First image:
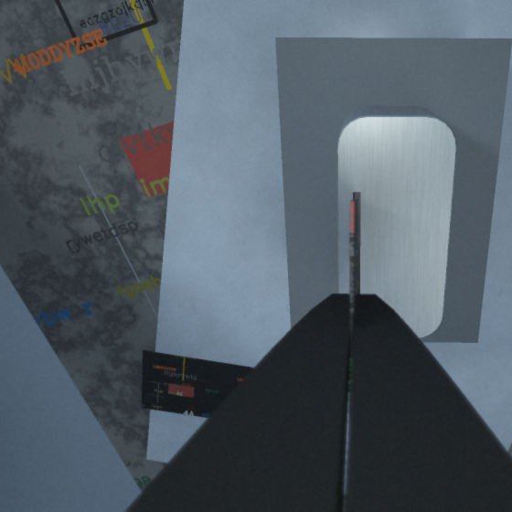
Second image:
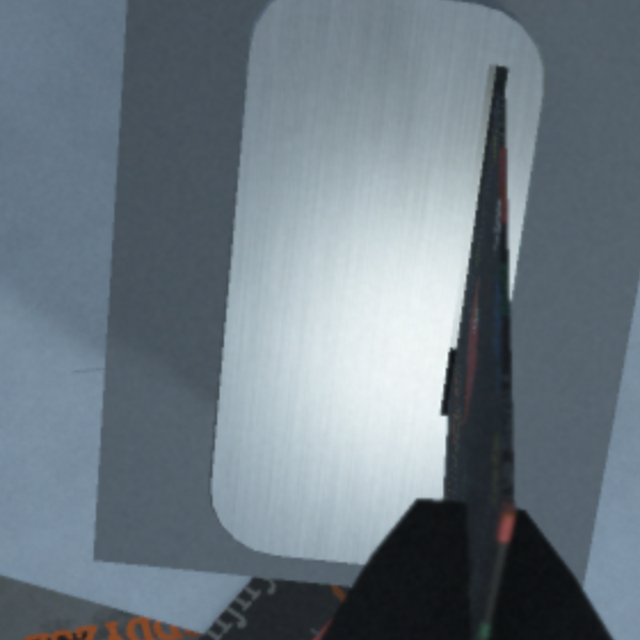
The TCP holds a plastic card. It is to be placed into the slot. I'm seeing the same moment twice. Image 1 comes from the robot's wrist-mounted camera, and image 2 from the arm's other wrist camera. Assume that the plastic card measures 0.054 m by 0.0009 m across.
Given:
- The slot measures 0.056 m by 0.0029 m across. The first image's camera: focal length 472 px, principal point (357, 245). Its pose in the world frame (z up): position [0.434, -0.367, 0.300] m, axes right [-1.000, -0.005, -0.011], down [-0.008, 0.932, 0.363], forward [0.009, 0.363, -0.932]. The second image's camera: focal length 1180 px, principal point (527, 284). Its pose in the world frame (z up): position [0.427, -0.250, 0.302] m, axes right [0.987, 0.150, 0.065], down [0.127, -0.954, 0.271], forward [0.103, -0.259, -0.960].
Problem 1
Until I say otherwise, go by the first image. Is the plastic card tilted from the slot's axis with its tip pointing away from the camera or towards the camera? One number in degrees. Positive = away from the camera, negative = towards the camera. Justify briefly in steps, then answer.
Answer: If it were straight, the plastic card would be seen about 24° from end-on
It's seen about 9° from end-on
Its tail end leans 24 - 9 = 15° towards the camera, so its tip points away from the camera
Final answer: 15
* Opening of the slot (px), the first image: (356, 259)
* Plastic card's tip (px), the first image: (356, 268)
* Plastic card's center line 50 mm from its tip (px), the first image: (354, 295)
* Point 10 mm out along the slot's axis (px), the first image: (356, 270)
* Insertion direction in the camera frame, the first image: [0.01, -0.36, 0.93]
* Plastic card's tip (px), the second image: (474, 255)
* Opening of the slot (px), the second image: (472, 248)
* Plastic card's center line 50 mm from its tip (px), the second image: (468, 476)
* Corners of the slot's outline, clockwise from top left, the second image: (489, 64), (508, 67), (457, 417), (439, 415)
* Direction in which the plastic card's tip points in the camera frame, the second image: [-0.02, -0.51, 0.86]
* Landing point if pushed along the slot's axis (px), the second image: (473, 244)
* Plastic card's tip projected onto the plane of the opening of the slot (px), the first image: (356, 261)
